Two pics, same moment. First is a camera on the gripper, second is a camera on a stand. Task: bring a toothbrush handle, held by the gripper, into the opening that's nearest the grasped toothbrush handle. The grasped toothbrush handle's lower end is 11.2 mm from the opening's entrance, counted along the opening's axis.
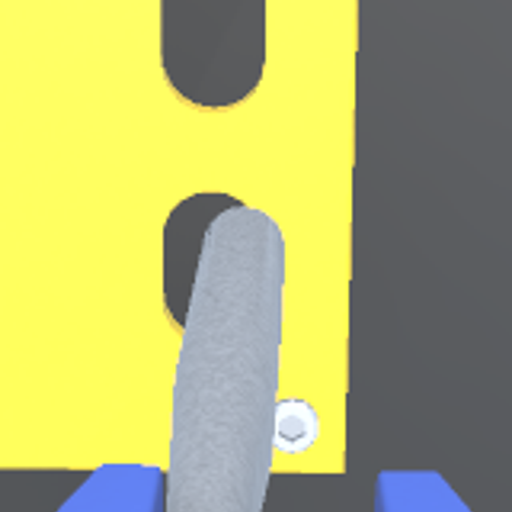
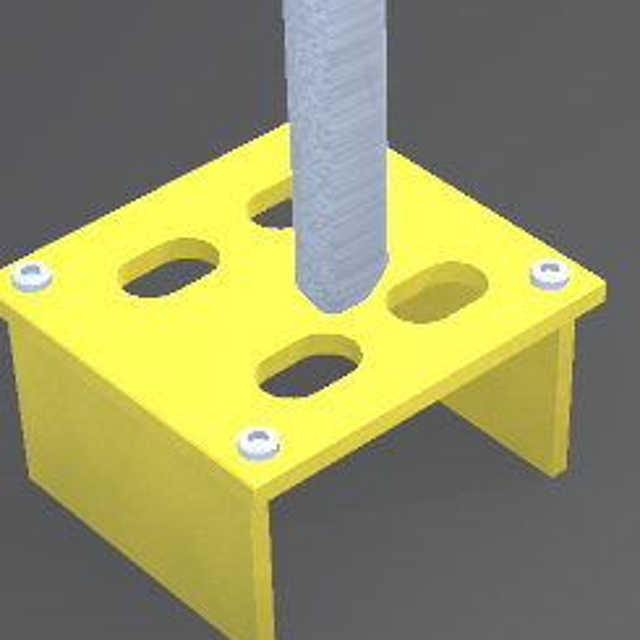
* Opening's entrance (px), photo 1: [212, 270]
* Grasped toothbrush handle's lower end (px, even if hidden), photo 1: [244, 267]
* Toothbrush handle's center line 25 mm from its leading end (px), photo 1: [234, 341]
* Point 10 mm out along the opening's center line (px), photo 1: [207, 296]
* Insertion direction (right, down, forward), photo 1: [0.02, -0.41, 0.91]
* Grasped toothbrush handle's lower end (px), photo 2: [343, 298]
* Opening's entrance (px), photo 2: [308, 365]
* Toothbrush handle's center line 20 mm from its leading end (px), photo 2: [339, 166]
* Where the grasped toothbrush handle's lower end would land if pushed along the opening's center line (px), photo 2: [344, 367]
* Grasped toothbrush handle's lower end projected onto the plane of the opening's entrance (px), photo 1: [247, 239]

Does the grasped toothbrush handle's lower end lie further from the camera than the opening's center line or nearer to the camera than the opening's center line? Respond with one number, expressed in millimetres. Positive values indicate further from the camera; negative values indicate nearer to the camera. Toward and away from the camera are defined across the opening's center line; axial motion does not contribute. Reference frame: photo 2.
-0.6

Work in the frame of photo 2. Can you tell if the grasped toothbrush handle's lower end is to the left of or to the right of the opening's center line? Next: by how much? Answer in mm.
Right, 4.8 mm

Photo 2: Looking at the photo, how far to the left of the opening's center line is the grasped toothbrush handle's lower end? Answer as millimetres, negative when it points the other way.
-4.8

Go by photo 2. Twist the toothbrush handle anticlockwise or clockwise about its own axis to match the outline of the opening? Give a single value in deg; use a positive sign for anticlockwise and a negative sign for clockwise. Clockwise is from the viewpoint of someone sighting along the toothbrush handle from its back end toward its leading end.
+1

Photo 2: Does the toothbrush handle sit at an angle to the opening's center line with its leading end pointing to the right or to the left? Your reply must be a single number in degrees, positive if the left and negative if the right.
0

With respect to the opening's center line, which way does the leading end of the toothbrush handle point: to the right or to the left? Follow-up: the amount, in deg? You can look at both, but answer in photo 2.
0°

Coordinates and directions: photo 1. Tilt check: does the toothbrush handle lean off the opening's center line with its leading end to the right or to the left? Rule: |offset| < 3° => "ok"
ok
